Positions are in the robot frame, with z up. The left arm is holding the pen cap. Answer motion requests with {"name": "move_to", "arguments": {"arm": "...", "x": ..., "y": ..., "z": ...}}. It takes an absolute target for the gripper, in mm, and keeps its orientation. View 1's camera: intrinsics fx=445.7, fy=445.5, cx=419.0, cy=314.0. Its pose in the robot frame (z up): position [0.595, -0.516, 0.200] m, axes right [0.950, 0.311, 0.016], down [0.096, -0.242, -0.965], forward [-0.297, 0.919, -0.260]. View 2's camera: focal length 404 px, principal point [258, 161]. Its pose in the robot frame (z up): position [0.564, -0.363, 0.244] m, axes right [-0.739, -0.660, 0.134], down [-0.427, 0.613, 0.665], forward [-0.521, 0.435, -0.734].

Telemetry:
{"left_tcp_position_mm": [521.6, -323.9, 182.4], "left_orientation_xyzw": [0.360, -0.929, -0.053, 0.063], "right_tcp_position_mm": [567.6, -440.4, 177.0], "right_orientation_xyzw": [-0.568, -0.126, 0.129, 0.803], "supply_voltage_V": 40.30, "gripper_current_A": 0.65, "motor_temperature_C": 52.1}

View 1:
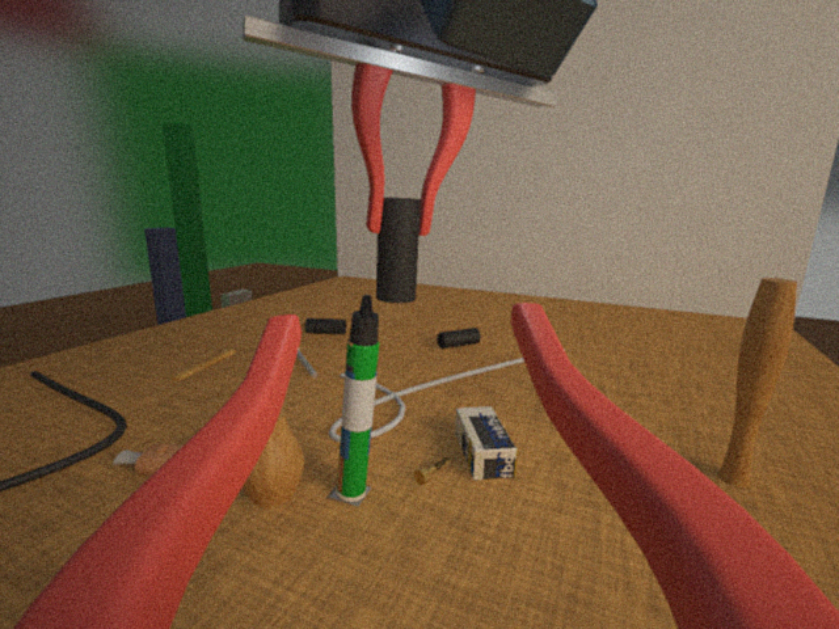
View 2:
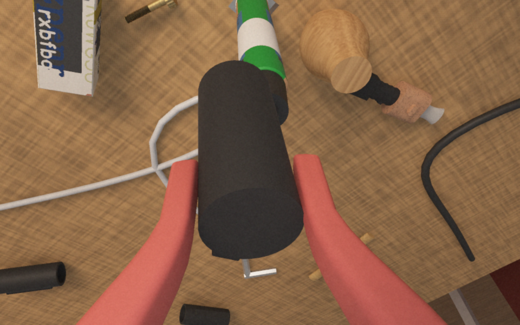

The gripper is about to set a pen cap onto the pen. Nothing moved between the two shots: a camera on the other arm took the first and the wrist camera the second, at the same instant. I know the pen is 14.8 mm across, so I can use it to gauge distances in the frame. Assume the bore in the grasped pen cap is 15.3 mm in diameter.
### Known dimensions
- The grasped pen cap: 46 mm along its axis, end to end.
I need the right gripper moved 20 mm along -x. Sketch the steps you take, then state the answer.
Now at [567.6, -440.4, 177.0]
Move by [-20.0, 0.0, 0.0]
x: 567.6 - 20.0 = 547.6
y: -440.4 + 0.0 = -440.4
z: 177.0 + 0.0 = 177.0
Final answer: {"name": "move_to", "arguments": {"arm": "right", "x": 547.6, "y": -440.4, "z": 177.0}}
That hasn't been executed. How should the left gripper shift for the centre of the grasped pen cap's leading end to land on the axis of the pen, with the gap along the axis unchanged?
{"name": "move_to", "arguments": {"arm": "left", "x": 505.2, "y": -320.3, "z": 184.1}}
